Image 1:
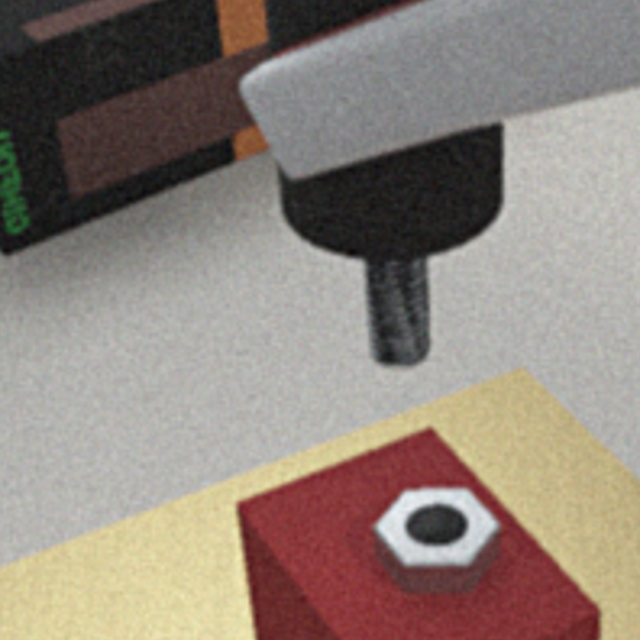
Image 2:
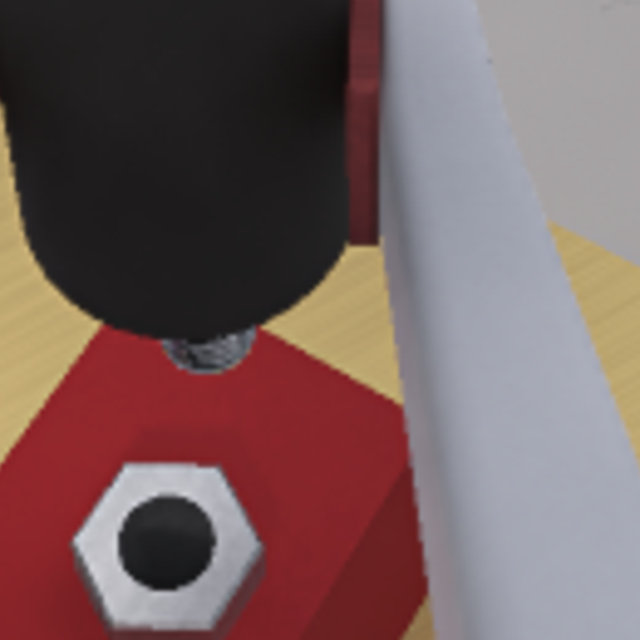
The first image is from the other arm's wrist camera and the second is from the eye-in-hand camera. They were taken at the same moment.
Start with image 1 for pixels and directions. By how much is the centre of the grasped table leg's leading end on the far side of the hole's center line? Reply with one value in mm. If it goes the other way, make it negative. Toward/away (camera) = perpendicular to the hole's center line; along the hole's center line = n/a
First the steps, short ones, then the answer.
Image 1: lower end at [399, 352], hole at [436, 524]
Image 2: lower end at [207, 332], hole at [166, 542]
Let g be the gap along the axis, d the offset away from image 1's camera, and s the offset to the right in image 1
s ≈ -3.8 mm
In image 1 it looks 21.6 mm out along the axis: 0.74 g + 0.68 d + 0.01 s = 21.6
In image 2 it looks 5.9 mm across the axis (right is positive): 0.94 d + 0.33 s = 5.9
Solving: g = 22.2 mm, d = 7.6 mm
Final answer: 7.6
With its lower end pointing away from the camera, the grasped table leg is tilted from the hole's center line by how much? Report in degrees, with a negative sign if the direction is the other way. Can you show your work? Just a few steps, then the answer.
If it were straight, the grasped table leg would be seen about 53° from end-on
It's seen about 53° from end-on
Its upper end leans 53 - 53 = 0°
Final answer: 0
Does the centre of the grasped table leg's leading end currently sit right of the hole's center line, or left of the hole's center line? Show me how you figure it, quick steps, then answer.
Lower end at [399, 352], hole at [436, 524]
Gap along the axis ≈ 22.4 mm
Pushed straight in, it lands at [406, 487]
Its miss has a component of 28.7 px left
Scale that way ≈ 7.56 px/mm
Offset = 28.7 / 7.56 = 3.8 mm
Final answer: Left
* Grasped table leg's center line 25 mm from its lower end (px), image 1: [391, 175]
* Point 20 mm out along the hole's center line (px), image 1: [432, 404]
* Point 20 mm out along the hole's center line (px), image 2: [149, 429]
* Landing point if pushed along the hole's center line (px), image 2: [222, 462]
